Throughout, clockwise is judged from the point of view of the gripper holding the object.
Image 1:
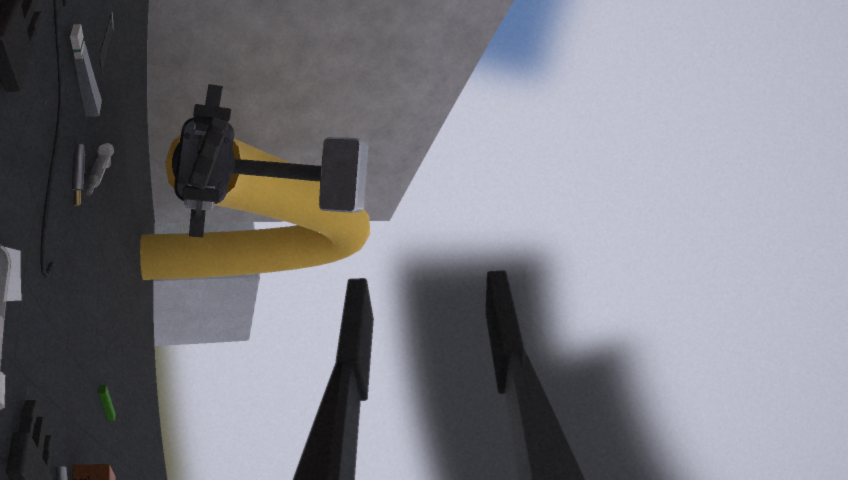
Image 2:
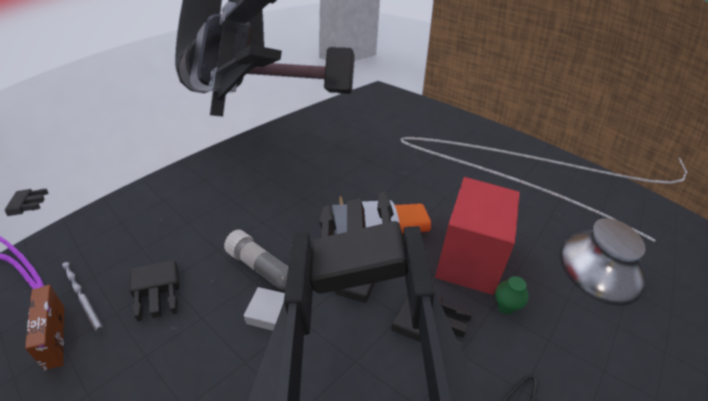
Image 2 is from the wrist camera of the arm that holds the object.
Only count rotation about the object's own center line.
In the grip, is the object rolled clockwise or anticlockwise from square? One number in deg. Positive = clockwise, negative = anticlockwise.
-13
